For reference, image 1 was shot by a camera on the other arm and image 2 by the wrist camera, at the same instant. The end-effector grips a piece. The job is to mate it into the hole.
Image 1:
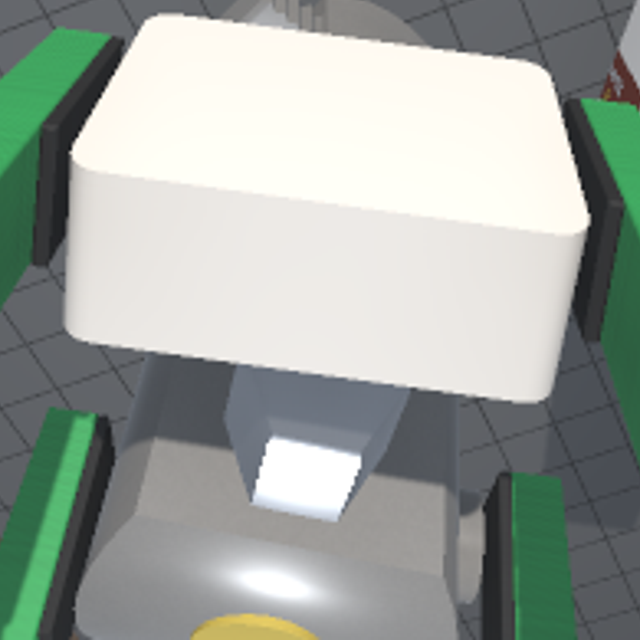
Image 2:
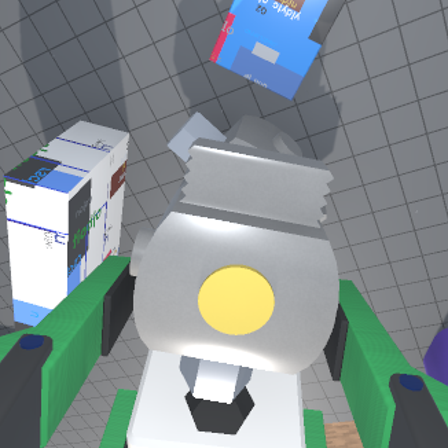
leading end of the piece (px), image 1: (326, 368)
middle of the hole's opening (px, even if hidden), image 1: (317, 285)
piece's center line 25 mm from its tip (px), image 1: (298, 453)
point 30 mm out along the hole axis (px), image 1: (295, 450)
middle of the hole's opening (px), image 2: (219, 400)
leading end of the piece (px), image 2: (214, 376)
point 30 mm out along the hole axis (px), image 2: (225, 350)
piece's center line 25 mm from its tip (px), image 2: (226, 317)
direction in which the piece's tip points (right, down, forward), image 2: [-0.19, 0.95, 0.27]
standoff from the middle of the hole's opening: 14.3 mm
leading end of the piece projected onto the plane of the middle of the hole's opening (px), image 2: (212, 399)
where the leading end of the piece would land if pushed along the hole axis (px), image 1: (337, 287)

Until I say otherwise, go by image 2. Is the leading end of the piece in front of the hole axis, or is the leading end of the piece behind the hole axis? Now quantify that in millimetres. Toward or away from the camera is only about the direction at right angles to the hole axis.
0.2 mm behind

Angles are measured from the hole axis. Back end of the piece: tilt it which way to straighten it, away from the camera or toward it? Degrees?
Toward the camera, 16.1°

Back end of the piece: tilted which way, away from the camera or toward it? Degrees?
Away from the camera, 16.1°

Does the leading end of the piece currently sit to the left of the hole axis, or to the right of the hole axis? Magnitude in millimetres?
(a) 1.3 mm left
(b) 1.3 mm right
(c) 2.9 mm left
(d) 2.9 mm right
c

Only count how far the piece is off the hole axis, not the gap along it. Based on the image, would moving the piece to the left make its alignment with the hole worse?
Yes

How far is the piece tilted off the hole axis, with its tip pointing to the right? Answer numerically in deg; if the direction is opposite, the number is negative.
-5.4

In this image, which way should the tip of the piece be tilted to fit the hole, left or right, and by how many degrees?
Right, 5.4 degrees
